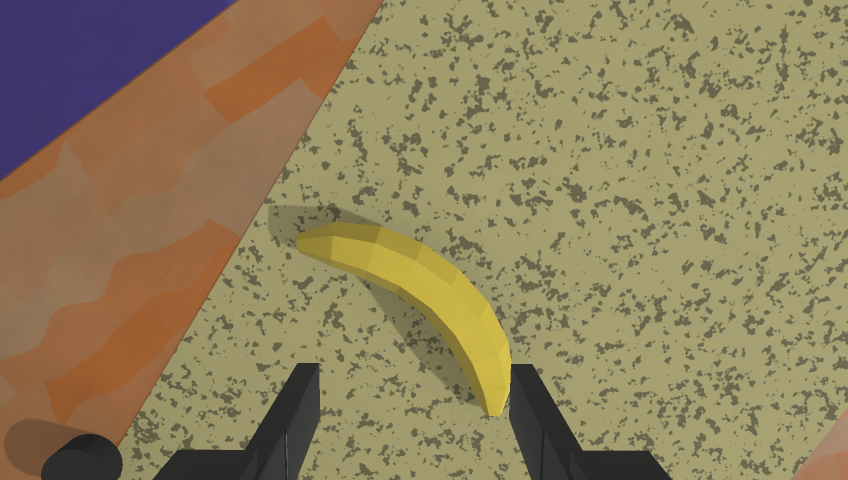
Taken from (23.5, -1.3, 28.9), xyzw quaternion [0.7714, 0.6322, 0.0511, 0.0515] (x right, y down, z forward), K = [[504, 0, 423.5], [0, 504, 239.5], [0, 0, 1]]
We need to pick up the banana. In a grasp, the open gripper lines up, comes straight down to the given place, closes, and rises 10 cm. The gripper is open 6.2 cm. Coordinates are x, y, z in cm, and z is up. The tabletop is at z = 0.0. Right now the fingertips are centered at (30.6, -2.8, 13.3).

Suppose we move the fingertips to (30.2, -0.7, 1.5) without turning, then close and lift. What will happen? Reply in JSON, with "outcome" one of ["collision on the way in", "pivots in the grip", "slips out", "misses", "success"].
{"outcome": "collision on the way in"}

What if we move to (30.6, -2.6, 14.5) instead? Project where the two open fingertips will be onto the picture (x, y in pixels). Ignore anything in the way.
(318, 406) and (522, 406)

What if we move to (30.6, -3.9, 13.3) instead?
(287, 397) and (477, 397)

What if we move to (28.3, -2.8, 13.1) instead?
(304, 319) and (496, 320)

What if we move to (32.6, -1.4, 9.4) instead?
(382, 386) and (533, 387)
